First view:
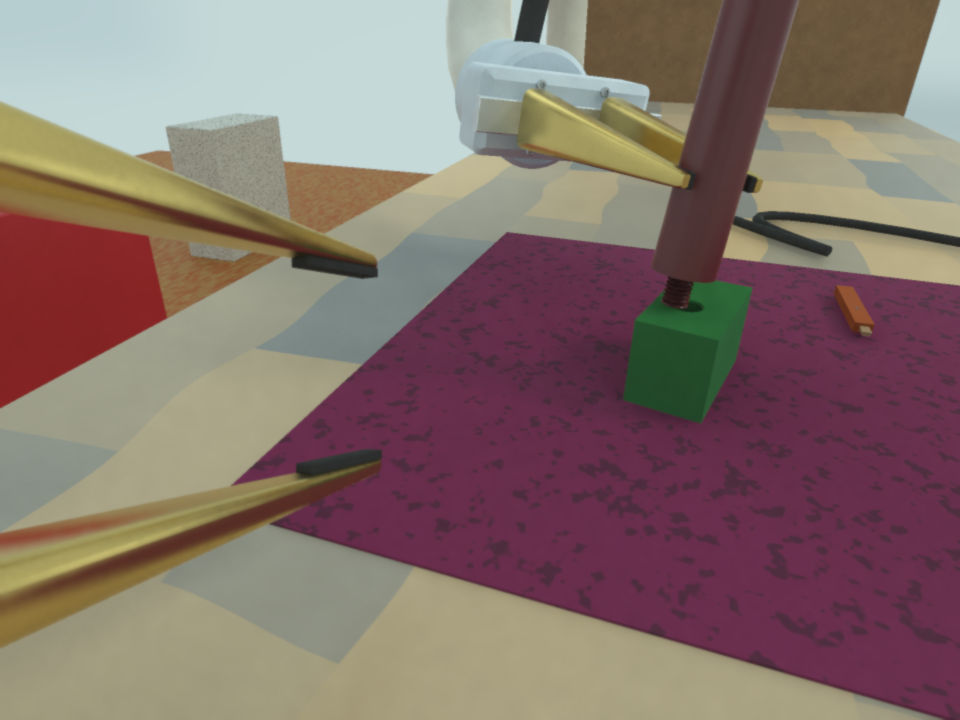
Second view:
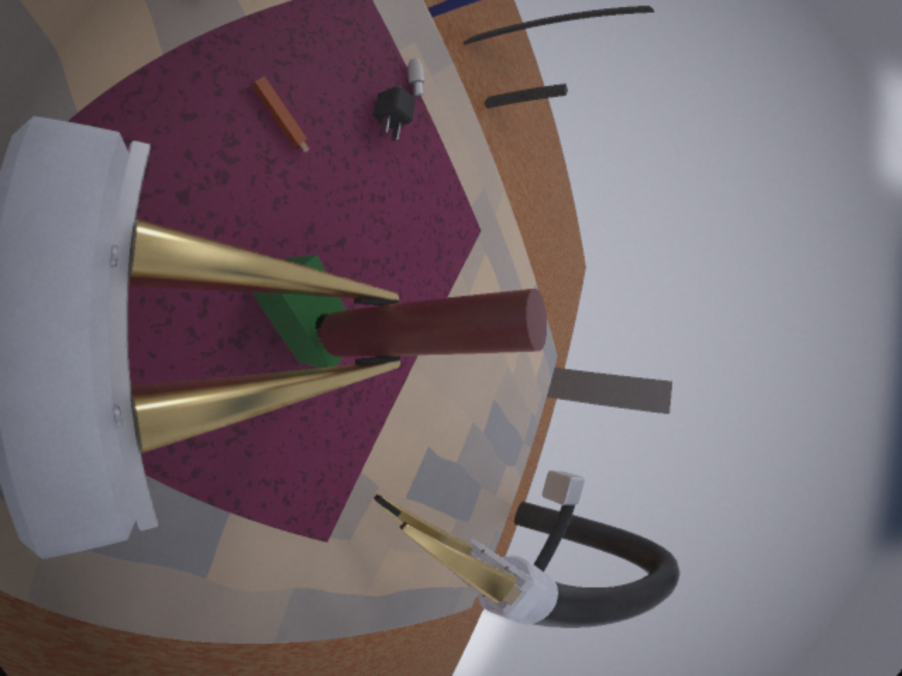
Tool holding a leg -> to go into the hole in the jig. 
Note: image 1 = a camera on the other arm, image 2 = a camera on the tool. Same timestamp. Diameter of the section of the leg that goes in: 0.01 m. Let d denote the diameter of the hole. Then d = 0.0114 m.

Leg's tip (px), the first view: [673, 304]
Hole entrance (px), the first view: [686, 305]
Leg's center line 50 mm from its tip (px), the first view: [713, 165]
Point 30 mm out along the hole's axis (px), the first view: [701, 226]
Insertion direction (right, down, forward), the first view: [-0.02, 0.88, 0.47]
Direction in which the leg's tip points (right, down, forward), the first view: [-0.14, 0.91, 0.40]
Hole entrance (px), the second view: [324, 324]
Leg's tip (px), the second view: [324, 335]
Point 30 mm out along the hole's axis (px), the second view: [362, 329]
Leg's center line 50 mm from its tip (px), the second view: [392, 330]
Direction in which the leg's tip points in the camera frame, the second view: [-0.84, 0.06, 0.54]
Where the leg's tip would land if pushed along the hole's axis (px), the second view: [323, 335]
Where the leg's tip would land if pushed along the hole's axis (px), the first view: [673, 306]
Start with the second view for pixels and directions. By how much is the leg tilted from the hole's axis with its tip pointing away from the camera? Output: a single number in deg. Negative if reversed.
3
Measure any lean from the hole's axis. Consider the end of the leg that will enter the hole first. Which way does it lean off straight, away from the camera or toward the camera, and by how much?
Away from the camera, 3°
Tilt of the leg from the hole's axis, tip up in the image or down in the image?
Down
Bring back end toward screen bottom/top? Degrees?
Toward screen bottom, 8°
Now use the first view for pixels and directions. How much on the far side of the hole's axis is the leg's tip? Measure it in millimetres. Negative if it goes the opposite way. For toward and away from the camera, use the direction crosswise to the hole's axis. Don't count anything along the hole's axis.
-3.0
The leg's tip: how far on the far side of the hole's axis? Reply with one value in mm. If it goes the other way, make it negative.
-3.0
